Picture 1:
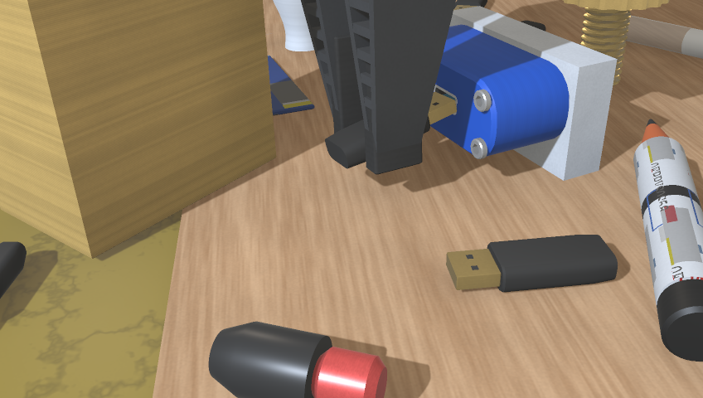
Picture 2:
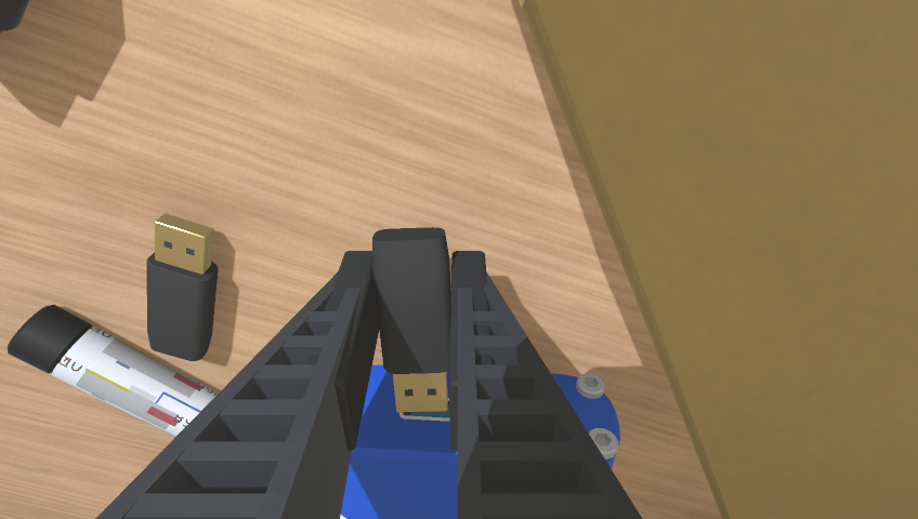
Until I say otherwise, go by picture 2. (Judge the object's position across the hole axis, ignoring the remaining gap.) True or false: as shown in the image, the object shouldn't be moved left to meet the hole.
True
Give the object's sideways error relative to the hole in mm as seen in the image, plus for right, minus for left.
-1.9 mm
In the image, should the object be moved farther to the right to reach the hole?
Yes
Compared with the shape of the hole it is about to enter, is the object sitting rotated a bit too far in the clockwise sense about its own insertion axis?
No
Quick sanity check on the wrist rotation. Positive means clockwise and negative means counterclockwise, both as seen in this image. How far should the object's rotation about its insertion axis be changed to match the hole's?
3.9°
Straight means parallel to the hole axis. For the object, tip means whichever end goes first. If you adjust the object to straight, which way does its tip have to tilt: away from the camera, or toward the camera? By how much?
Away from the camera, 11.6 degrees
